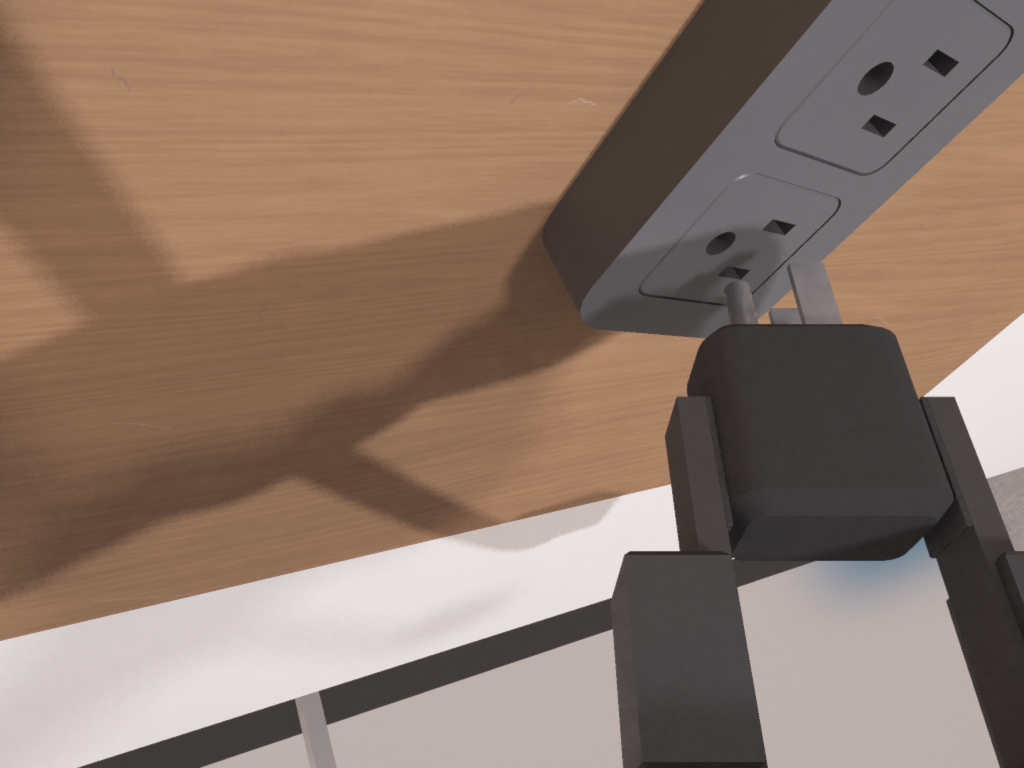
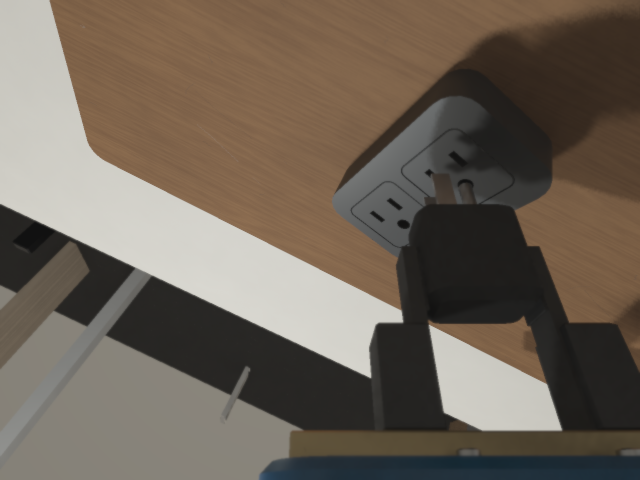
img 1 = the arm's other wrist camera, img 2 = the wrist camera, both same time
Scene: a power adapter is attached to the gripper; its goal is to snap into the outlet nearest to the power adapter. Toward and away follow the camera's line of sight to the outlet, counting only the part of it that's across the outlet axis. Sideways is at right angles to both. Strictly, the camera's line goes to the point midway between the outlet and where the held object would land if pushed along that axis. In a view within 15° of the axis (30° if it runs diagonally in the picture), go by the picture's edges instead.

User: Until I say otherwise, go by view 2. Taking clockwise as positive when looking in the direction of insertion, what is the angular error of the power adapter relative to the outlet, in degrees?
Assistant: -31°

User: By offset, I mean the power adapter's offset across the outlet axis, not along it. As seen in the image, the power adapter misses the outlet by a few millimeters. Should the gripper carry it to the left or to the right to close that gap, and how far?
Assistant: To the right, 1.3 mm

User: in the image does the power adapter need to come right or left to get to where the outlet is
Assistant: right

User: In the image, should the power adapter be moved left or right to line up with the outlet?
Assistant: Right

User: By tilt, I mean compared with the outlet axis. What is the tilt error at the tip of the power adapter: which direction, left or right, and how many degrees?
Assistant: Left, 20°

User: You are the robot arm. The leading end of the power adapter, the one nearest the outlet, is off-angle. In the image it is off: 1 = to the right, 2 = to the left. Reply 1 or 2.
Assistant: 2

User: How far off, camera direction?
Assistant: 2.2 mm too close to the camera.

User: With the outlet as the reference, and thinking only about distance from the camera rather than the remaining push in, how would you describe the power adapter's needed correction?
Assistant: Further from the camera

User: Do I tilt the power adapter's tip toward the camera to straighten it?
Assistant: No.

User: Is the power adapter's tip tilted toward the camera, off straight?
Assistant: Yes.
